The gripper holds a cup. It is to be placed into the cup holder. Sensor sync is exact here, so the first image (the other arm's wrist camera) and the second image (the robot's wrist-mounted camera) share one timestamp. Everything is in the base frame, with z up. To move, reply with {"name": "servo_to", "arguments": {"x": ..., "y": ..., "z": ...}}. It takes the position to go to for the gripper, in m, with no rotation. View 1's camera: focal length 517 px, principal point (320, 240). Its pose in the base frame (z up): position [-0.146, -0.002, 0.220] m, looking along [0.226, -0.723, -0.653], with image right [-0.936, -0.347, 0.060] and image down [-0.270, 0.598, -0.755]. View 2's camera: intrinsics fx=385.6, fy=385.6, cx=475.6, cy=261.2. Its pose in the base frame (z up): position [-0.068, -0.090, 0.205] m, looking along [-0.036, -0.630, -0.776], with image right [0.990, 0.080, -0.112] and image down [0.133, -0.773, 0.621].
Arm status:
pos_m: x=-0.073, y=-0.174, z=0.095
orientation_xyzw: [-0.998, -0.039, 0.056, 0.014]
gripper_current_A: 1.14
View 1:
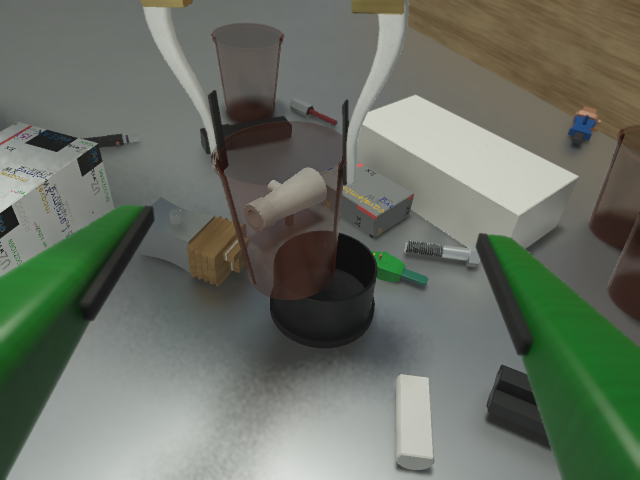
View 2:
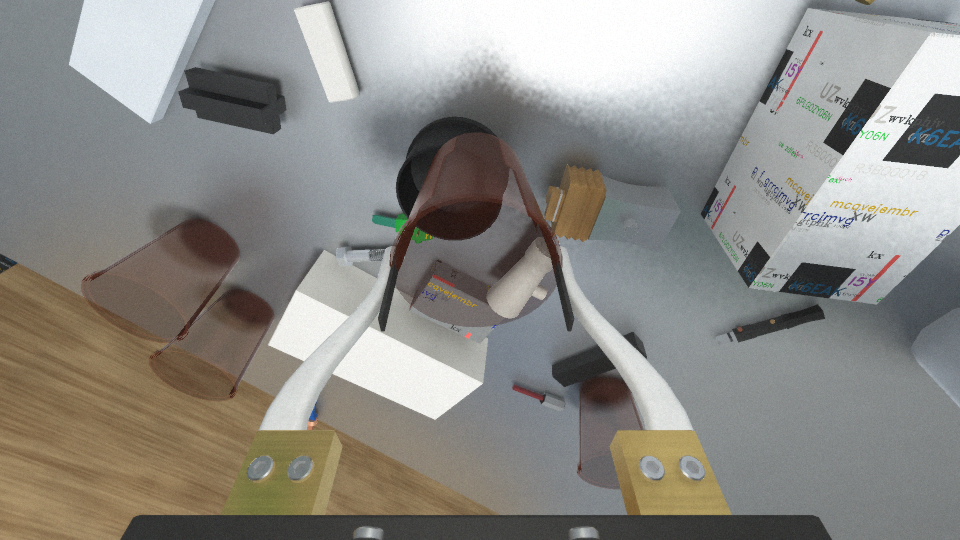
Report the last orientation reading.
[-0.998, -0.039, 0.056, 0.014]
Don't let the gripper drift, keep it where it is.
{"name": "servo_to", "arguments": {"x": -0.073, "y": -0.174, "z": 0.095}}
